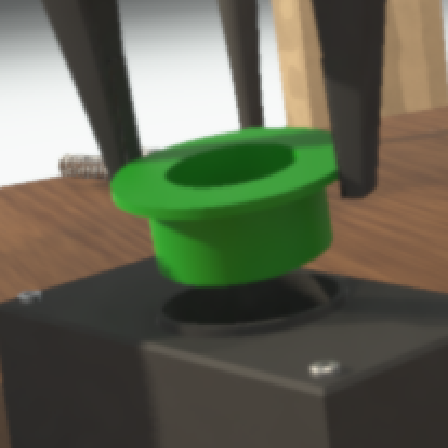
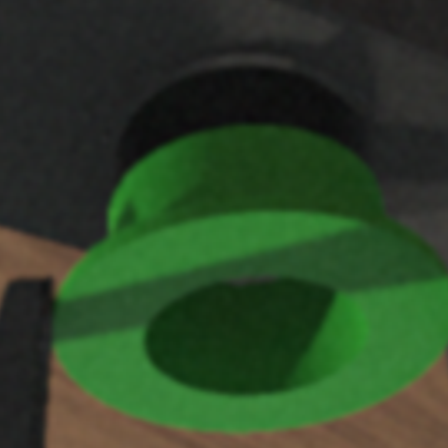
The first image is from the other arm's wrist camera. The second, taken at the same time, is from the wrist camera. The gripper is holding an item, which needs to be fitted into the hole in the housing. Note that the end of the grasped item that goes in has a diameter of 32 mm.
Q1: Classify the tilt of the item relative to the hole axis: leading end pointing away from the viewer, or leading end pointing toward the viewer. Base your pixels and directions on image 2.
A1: Toward
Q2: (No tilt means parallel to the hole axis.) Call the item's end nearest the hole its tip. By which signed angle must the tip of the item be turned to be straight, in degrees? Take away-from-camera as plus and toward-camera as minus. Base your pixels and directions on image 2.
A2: +7°
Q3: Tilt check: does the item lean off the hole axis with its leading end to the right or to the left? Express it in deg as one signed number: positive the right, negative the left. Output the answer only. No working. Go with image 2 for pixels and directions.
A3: -1
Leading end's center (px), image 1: (245, 249)
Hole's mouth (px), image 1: (251, 297)
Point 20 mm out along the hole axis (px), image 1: (239, 190)
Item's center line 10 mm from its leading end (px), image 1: (237, 197)
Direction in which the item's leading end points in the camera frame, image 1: [0.13, 0.96, 0.23]
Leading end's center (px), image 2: (246, 223)
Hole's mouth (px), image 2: (243, 173)
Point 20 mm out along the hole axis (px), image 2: (252, 293)
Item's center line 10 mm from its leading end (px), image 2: (252, 293)
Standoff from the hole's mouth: 9.0 mm
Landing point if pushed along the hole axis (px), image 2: (243, 172)
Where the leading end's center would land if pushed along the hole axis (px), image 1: (251, 297)
